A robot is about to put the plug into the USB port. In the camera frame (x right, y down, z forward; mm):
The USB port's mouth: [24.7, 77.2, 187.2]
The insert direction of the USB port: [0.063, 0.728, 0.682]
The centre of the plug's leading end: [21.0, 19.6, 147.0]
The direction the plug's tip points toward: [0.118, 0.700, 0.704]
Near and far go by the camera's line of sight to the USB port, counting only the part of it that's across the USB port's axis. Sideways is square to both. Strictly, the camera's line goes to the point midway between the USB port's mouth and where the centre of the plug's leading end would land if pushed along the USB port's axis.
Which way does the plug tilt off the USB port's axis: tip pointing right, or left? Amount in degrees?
3° right
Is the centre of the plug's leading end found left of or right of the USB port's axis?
left
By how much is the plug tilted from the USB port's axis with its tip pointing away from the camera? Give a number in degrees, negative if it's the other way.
+2
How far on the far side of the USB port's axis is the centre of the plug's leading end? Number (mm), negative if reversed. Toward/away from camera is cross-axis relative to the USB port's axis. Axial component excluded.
+10
